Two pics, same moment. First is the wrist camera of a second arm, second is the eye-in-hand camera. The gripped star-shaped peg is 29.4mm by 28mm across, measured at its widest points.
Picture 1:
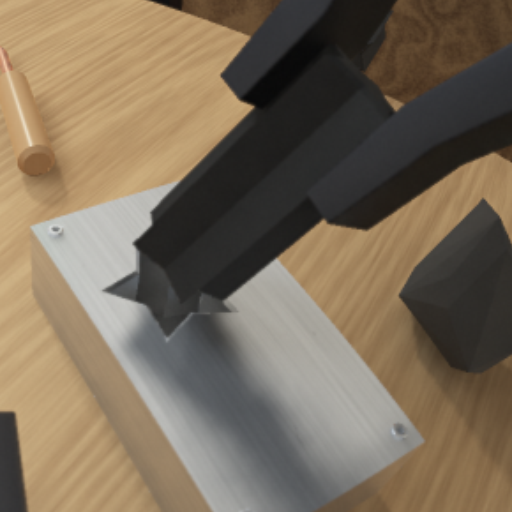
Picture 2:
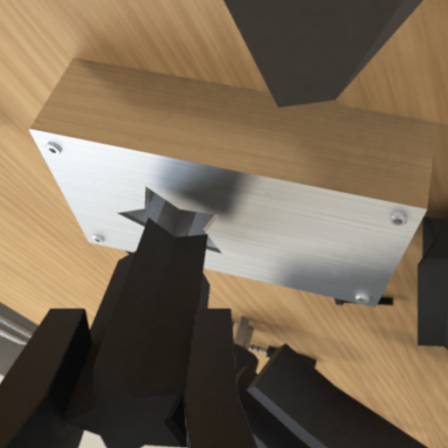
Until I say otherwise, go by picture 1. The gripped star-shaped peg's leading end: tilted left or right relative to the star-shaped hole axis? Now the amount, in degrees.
left, 31 degrees

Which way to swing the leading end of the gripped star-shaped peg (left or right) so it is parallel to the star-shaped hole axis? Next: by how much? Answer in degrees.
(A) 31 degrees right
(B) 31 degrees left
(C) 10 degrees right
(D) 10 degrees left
A

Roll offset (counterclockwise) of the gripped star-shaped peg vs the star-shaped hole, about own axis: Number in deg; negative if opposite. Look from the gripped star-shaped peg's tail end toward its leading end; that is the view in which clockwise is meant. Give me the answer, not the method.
3

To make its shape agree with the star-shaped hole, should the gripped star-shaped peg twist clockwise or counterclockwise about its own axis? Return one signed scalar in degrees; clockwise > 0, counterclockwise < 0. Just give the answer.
3

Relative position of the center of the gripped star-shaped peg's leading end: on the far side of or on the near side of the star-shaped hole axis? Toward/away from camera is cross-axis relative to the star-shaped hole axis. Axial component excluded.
near side

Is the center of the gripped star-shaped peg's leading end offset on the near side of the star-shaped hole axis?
yes

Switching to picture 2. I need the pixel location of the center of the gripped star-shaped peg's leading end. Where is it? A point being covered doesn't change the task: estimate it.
(169, 258)

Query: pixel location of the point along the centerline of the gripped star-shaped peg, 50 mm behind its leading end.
(140, 371)

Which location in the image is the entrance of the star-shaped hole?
(173, 225)

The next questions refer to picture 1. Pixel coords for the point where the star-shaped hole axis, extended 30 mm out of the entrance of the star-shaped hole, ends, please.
(189, 197)

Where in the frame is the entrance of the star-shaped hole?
(172, 284)

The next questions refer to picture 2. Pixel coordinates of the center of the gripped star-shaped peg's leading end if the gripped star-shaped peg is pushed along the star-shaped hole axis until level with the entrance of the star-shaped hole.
(179, 229)

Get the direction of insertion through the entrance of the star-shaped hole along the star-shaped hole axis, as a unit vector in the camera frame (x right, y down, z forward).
[0.25, -0.85, 0.46]

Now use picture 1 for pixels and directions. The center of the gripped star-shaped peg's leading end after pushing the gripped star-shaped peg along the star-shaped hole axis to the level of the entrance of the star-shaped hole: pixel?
(170, 291)

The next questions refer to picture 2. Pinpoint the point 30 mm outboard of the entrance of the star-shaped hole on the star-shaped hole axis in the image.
(140, 309)

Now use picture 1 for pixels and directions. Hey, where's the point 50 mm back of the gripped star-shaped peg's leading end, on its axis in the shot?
(322, 129)

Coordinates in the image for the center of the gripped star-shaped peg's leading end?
(176, 263)

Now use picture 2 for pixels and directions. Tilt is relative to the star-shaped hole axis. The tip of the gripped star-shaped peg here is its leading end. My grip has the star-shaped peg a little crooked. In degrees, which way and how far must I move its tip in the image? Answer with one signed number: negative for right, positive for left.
-3°

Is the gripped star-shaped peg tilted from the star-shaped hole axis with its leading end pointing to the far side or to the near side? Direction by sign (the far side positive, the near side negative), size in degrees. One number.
33

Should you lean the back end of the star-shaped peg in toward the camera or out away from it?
away
